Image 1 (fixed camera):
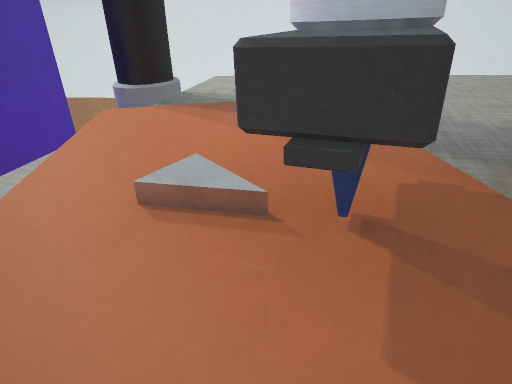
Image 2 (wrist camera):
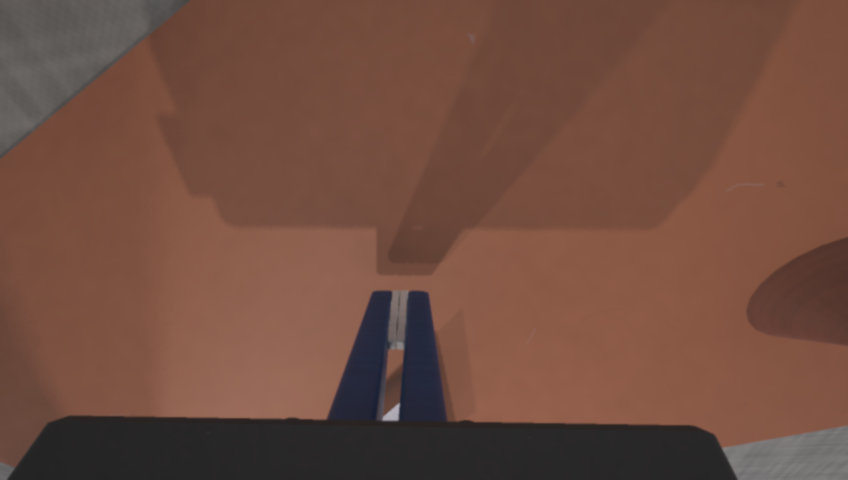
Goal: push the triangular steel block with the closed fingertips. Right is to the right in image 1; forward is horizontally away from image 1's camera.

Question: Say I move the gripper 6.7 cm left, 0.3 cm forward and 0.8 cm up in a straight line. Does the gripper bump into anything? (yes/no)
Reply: yes
